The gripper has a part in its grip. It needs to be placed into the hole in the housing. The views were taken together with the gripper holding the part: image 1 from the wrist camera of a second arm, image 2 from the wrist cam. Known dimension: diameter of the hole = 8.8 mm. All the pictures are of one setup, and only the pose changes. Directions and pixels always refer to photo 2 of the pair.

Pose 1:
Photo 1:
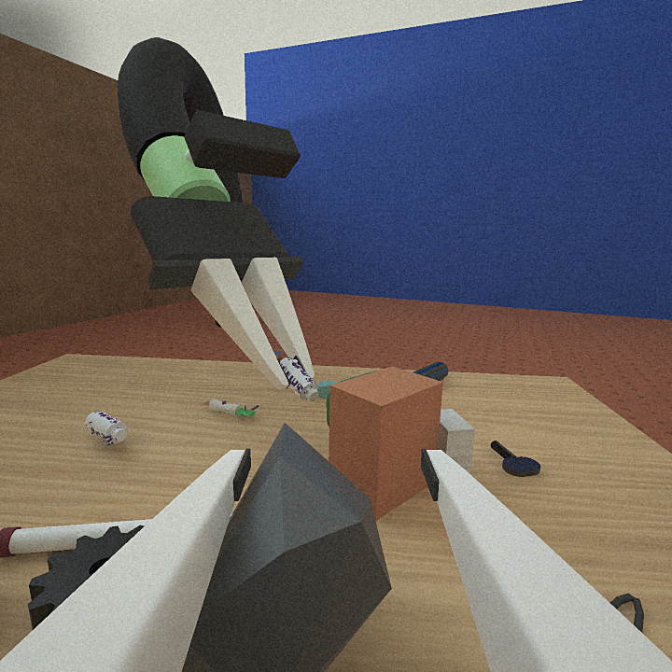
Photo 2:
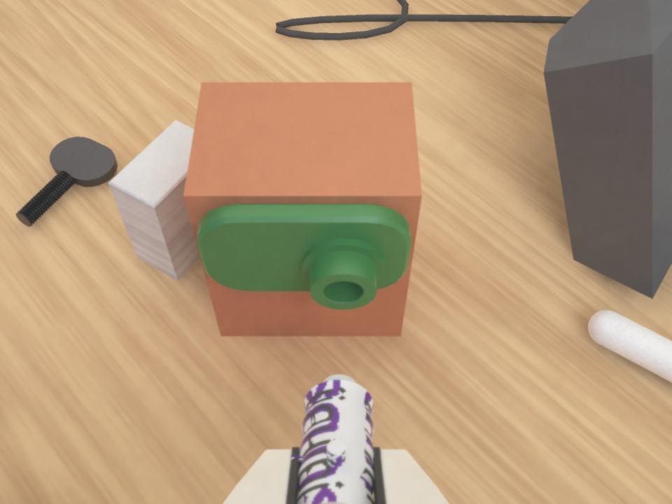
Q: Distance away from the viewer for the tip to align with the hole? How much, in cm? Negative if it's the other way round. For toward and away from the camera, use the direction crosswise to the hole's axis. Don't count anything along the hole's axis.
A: -0.39
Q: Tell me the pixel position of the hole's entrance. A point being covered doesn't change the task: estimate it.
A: (343, 292)

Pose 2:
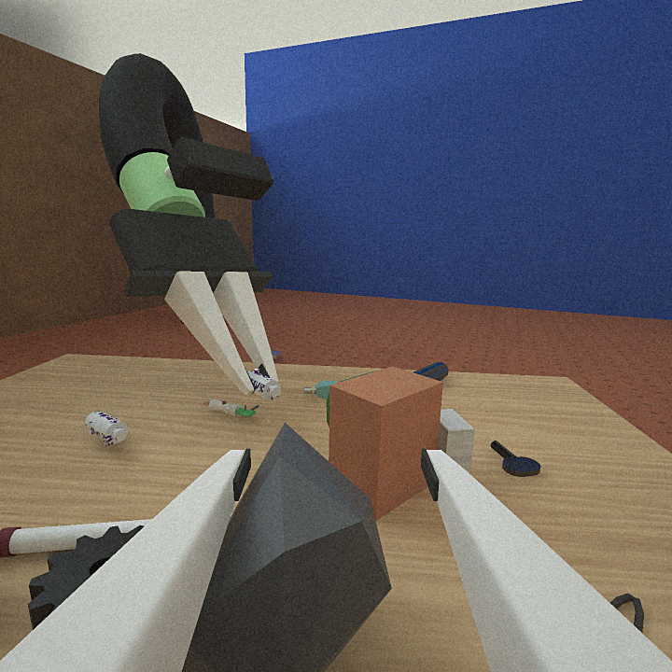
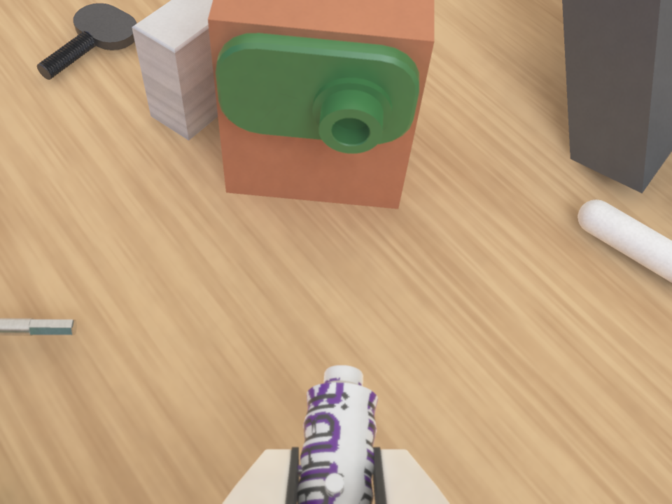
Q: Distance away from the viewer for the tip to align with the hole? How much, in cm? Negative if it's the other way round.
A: -1.08
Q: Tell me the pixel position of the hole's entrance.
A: (350, 132)

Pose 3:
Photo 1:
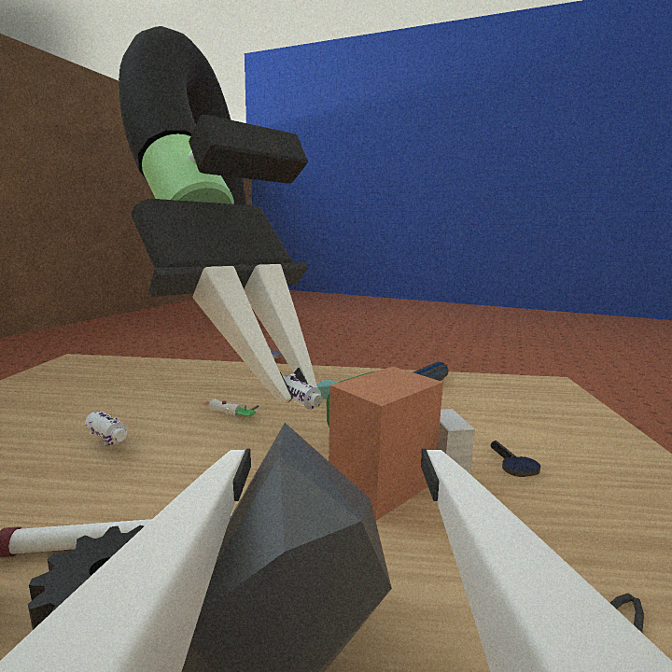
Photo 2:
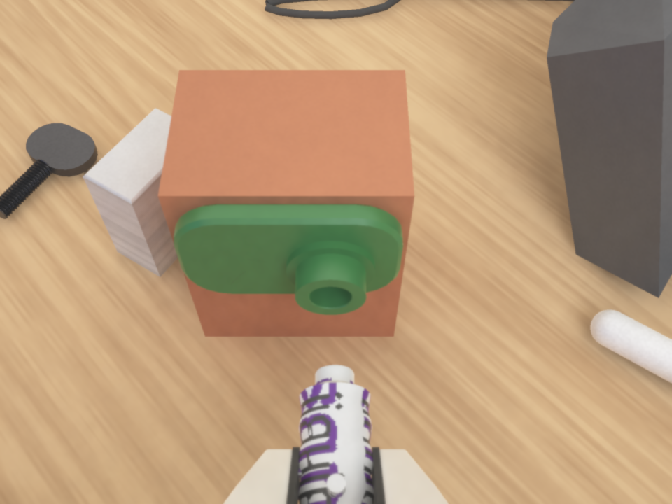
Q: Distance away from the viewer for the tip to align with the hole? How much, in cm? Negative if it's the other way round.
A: -0.44
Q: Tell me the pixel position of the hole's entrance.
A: (330, 298)

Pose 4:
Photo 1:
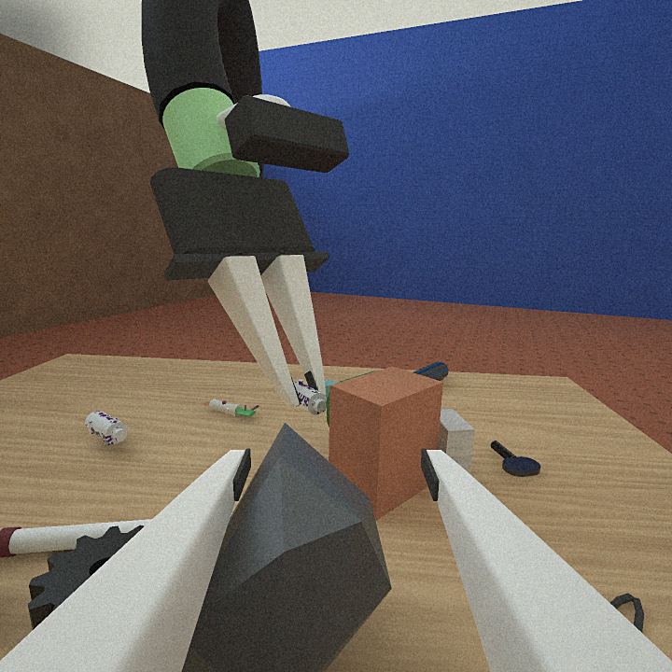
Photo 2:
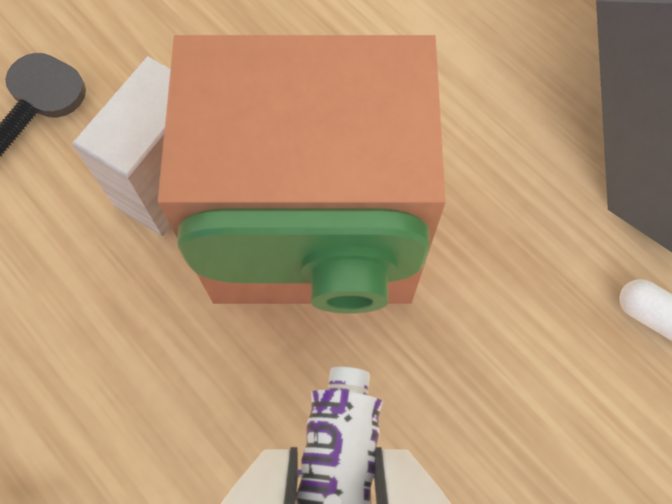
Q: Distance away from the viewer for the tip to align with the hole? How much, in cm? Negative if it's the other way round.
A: -0.72
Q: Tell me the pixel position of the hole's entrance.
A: (349, 302)

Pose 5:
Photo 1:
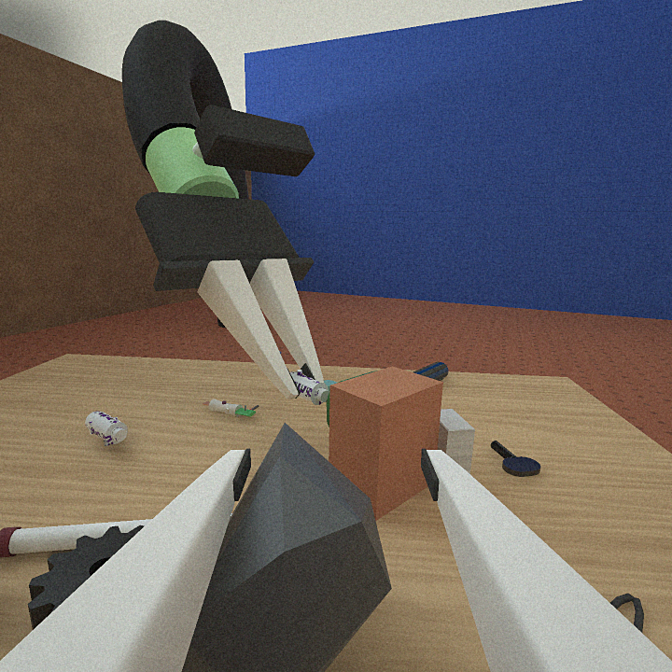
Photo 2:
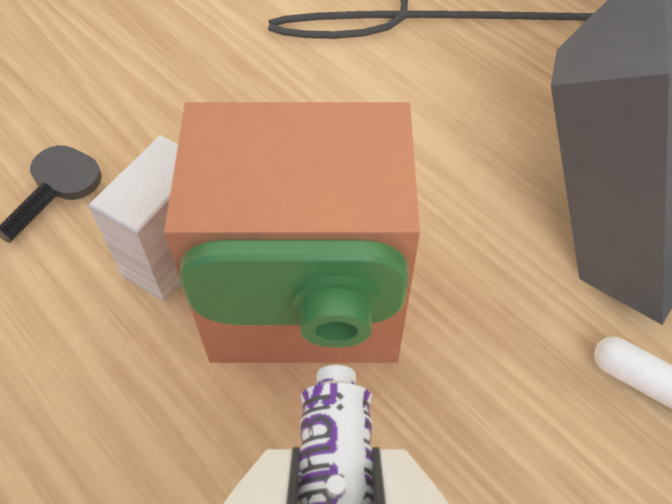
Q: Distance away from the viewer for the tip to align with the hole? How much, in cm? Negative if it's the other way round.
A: 0.00
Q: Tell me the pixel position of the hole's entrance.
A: (336, 332)
